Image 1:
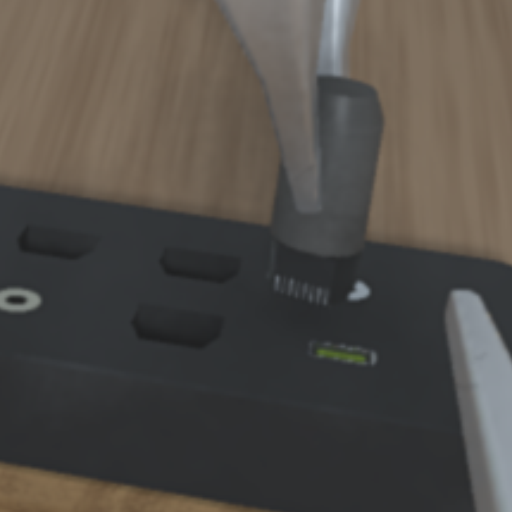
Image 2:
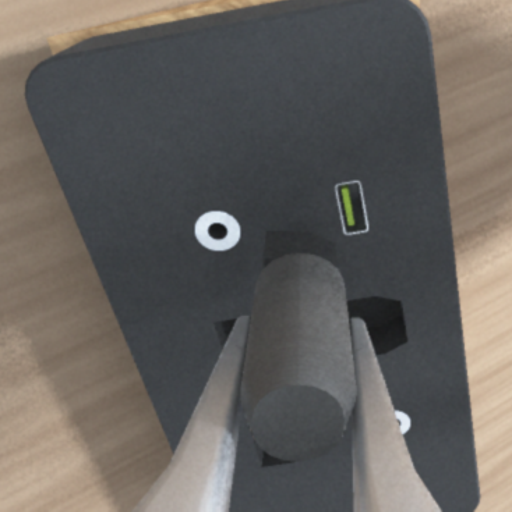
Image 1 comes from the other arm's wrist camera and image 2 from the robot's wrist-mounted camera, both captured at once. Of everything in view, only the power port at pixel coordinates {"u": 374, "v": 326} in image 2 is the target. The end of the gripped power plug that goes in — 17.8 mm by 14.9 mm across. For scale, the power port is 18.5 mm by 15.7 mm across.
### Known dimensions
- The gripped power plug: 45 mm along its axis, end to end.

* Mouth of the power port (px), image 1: (176, 326)
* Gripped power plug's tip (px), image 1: (309, 286)
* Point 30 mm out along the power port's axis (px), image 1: (191, 189)
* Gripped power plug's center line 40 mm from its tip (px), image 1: (336, 109)
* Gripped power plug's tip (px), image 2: (300, 266)
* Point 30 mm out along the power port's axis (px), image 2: (387, 421)
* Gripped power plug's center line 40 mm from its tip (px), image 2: (298, 398)
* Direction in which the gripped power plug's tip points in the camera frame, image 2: [-0.04, -0.38, 0.92]
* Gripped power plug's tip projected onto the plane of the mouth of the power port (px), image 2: (301, 249)
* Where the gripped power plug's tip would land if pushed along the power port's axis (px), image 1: (305, 317)

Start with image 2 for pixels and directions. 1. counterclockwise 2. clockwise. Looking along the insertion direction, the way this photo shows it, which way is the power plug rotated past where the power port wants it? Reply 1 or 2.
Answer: 2

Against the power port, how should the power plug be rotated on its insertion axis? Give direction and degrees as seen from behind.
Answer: Anticlockwise 12°

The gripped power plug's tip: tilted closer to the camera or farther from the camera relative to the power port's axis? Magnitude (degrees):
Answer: Farther, 2°

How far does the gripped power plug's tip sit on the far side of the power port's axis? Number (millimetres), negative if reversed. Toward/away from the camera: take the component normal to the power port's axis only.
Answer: -24.1

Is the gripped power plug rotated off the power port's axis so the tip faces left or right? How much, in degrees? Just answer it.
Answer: Left, 1°

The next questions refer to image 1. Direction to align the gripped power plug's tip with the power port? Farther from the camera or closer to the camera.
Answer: Closer

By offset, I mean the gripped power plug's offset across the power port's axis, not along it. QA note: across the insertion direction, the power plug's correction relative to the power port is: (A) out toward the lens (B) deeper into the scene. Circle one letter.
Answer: A
